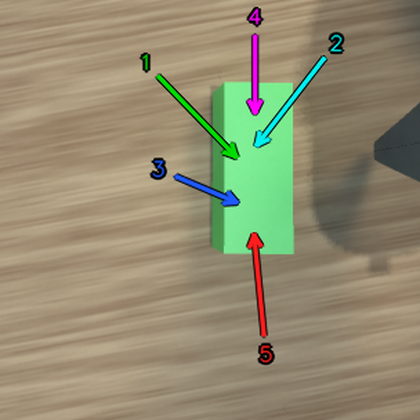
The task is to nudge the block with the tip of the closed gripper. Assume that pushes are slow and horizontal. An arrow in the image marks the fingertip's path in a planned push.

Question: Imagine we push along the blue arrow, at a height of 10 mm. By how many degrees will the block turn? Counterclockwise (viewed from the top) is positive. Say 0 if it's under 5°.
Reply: 16

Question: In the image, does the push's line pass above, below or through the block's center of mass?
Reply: Below it

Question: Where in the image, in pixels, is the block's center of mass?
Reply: (250, 168)

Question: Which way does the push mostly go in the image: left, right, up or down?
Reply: right

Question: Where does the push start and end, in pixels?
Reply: From (176, 176) to (236, 202)
